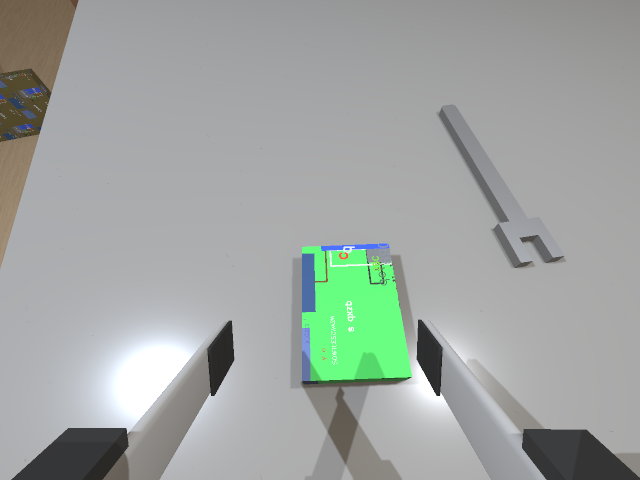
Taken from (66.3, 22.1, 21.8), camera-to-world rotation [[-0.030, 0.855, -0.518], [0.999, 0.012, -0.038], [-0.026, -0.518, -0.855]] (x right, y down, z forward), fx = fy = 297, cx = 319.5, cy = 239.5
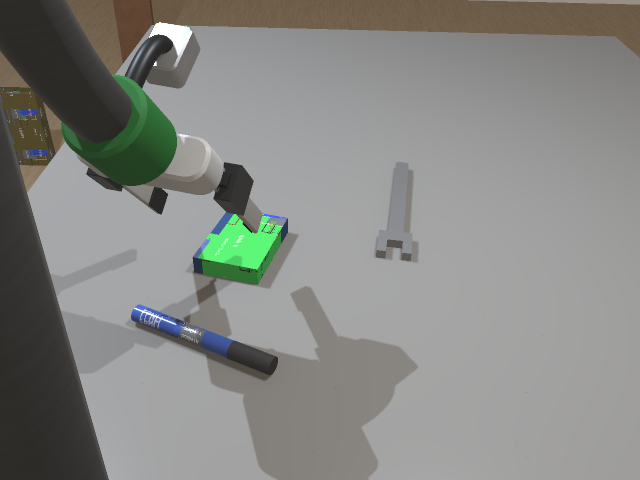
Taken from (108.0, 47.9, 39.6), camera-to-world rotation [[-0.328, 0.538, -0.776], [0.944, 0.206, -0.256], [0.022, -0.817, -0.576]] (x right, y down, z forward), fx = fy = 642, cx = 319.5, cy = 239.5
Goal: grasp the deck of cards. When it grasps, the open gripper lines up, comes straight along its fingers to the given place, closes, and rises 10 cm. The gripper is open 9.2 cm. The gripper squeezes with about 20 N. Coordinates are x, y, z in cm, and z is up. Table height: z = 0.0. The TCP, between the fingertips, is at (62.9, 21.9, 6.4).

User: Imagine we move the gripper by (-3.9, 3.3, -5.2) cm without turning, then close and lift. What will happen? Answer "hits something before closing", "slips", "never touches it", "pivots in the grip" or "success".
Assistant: hits something before closing
